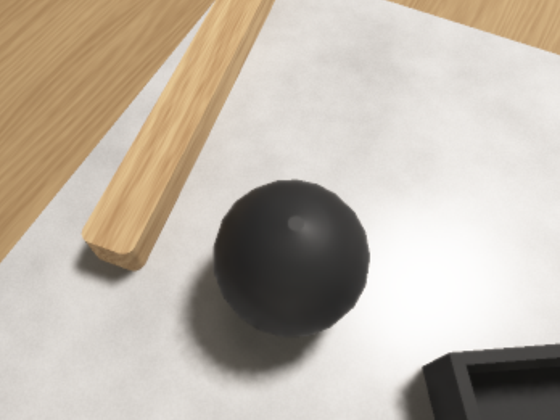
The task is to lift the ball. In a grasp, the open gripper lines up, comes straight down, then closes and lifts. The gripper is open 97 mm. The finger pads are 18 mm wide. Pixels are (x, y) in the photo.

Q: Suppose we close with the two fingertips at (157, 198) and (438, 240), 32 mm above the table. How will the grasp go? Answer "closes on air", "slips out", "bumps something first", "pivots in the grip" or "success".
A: success
